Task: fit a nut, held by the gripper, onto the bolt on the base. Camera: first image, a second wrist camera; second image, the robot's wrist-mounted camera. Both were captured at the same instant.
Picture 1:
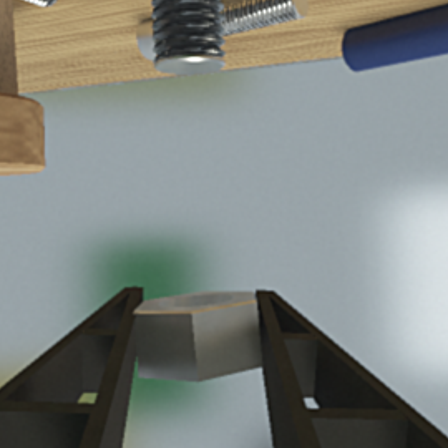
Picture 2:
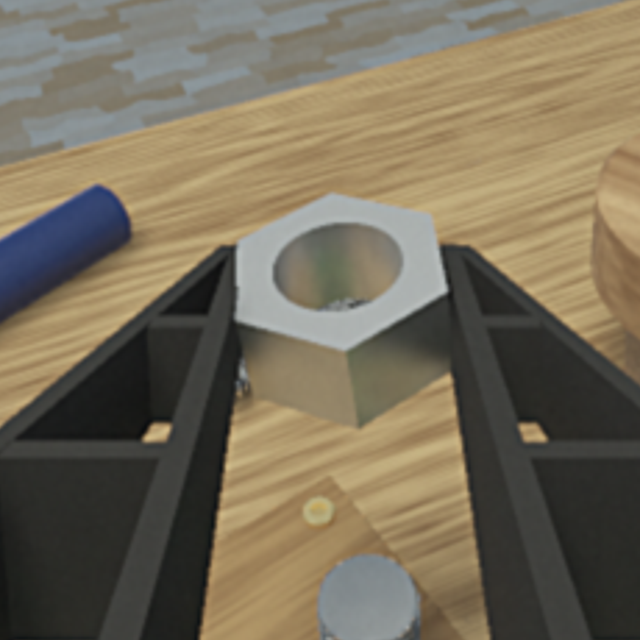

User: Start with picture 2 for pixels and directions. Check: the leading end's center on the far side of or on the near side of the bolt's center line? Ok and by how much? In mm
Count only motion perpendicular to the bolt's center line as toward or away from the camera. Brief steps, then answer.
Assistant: Picture 2: leading end at (350, 343), bolt at (367, 597)
Picture 1: leading end at (196, 300), bolt at (189, 67)
Let g be the gap along the axis, d the offset away from picture 2's camera, and s the offset to the right in picture 2
s ≈ 0.2 mm
In picture 2 it looks 22.6 mm out along the axis: 0.55 g + 0.83 d = 22.6
In picture 1 it looks 37.2 mm out along the axis: 0.98 g + 0.21 d + 0.01 s = 37.2
Solving: g = 37.4 mm, d = 2.4 mm
=> Far side, 2.4 mm

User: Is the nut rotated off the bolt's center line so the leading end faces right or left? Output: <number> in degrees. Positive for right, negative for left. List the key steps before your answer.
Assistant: Leading end at (350, 343)
10 mm back along its center line: (337, 266)
If it were straight, that would be at (344, 265)
The difference has a component of 6.7 px left
At about 10.63 px/mm, that's 6.7 / 10.63 = 0.6 mm
Its tail end leans asin(0.6 / 10) = 3° that way, so its leading end points right
=> +3
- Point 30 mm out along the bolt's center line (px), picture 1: (195, 254)
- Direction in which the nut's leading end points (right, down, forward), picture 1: [-0.10, -0.99, 0.04]
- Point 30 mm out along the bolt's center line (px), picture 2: (353, 414)
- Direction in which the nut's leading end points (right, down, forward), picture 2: [0.12, 0.85, 0.51]
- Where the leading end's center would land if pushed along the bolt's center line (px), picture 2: (368, 579)
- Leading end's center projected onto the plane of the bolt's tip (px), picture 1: (188, 70)
